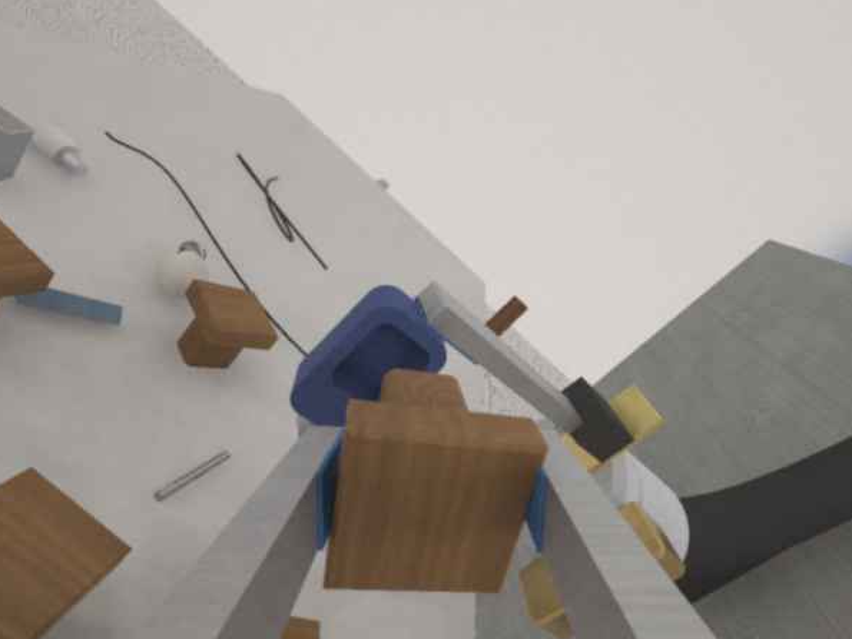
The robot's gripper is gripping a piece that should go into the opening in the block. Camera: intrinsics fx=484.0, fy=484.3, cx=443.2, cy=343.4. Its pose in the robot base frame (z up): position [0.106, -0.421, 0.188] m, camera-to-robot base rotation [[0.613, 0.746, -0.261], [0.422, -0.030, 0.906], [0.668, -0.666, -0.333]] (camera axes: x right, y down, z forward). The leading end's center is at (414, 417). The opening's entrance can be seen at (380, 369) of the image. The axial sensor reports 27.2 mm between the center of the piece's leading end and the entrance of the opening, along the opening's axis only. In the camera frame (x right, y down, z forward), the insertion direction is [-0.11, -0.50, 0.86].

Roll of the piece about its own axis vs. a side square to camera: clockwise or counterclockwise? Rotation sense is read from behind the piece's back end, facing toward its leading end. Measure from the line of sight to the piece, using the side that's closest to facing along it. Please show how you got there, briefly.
Across its leading end, its midline runs from (377, 413) to (451, 420)
Square to the camera, that would run from (377, 424) to (451, 410)
So it's rolled about 19° clockwise
Answer: clockwise

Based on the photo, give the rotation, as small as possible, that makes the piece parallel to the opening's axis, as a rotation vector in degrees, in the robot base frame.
[5, 4, 3]

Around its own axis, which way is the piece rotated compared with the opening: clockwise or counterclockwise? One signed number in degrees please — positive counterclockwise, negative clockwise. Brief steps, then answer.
Across its leading end, its midline runs from (377, 413) to (451, 420)
Matched to the opening, that would run from (386, 396) to (441, 437)
So it's rolled about 33° counterclockwise
Answer: 33

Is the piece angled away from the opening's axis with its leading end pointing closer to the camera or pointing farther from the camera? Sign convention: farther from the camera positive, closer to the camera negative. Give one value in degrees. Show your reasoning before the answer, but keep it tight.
Leading end at (414, 417)
30 mm back along its center line: (426, 488)
If it were straight, that would be at (422, 500)
The difference has a component of 11.0 px closer to the camera
At about 3.17 px/mm, that's 11.0 / 3.17 = 3.5 mm
Its back end leans asin(3.5 / 30) = 7° that way, so its leading end points farther from the camera
Answer: 7

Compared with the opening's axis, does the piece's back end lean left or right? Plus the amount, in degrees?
right, 2 degrees

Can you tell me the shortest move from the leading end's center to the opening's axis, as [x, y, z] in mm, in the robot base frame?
[-4.8, -4.6, -7.1]

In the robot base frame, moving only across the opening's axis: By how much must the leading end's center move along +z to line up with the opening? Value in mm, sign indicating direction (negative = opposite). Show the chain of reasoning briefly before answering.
Move right ≈ -9.7 mm, along [0.55, 0.51, 0.66]
Move farther from the camera ≈ 0.9 mm, along [0.51, 0.42, -0.75]
z: -9.7 × 0.66 + 0.9 × -0.75 = -7.1 mm
Answer: -7.1

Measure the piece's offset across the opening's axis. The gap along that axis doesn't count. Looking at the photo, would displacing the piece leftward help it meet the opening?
Yes

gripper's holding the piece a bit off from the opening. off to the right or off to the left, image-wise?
to the right

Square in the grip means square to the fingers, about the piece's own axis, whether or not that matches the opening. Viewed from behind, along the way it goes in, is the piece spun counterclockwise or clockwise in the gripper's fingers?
clockwise

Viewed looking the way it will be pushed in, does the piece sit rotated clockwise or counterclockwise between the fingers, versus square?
clockwise

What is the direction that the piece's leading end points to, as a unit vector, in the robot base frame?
[-0.62, 0.77, -0.14]

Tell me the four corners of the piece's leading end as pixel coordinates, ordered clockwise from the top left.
(385, 367), (461, 376), (441, 462), (369, 456)

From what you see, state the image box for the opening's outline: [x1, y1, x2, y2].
[324, 318, 436, 414]

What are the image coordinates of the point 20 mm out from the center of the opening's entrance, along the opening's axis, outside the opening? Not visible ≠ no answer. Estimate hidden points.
(380, 406)

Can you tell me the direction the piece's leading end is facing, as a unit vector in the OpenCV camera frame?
[-0.15, -0.39, 0.91]

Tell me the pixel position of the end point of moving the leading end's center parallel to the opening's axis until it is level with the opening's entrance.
(409, 365)
